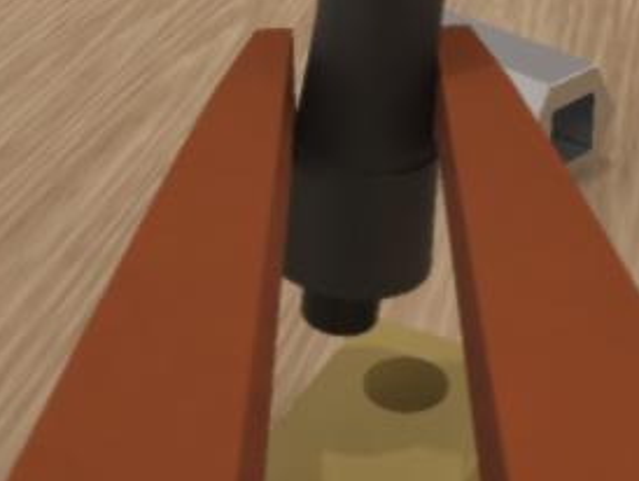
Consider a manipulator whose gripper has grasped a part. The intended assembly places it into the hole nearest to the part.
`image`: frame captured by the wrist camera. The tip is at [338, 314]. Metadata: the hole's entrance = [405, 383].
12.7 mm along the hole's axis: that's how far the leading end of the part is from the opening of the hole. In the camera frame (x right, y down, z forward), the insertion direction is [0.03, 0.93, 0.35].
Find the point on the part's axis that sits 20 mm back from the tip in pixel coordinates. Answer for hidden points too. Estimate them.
[356, 181]
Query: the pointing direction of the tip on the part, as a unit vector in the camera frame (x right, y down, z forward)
[-0.11, 0.94, 0.32]
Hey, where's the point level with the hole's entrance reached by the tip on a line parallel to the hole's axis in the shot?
[341, 392]
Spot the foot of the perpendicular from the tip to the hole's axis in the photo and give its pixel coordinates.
[405, 306]
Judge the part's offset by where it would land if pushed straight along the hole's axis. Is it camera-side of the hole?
Yes.
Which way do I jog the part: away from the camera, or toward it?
away
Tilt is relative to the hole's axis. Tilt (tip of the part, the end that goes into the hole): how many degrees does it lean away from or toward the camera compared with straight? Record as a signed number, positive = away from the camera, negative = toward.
-3°
